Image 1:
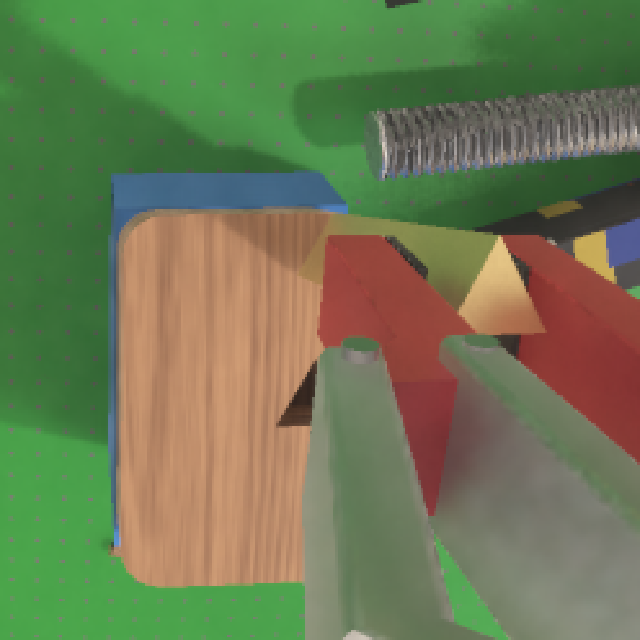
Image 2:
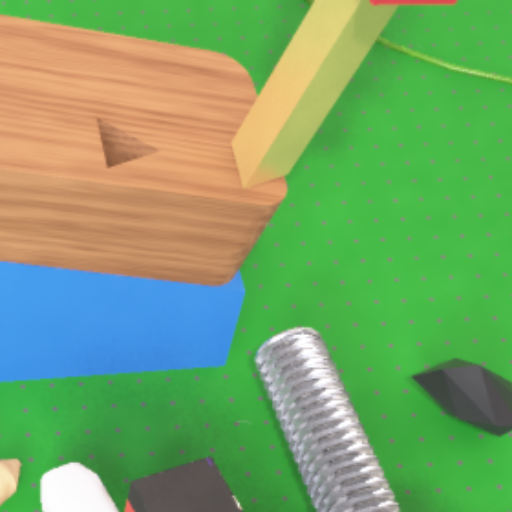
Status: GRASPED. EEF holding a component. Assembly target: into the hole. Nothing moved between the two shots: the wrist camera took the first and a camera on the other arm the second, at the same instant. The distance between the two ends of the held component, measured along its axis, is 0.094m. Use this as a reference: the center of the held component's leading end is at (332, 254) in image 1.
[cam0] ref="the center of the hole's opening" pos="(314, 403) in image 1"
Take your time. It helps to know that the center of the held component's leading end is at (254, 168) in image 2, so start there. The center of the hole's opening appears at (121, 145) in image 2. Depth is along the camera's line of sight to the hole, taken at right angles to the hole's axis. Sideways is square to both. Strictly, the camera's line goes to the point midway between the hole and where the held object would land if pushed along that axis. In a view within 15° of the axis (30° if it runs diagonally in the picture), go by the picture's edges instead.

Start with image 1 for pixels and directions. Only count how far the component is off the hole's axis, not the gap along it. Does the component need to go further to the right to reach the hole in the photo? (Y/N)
N

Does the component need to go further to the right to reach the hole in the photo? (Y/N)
N

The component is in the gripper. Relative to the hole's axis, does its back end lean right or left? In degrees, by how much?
Right, 1.3 deg

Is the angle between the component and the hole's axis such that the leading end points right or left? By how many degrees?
Left, 1.3 deg

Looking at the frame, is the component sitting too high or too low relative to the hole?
Too high
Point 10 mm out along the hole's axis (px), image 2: (136, 114)
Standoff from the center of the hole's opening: 1.6 mm
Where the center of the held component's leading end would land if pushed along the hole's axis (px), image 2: (251, 172)
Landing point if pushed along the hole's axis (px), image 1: (330, 253)

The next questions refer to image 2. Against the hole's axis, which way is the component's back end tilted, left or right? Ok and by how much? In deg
Right, 1.0 deg

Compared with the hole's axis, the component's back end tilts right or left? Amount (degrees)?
Right, 1.0 deg
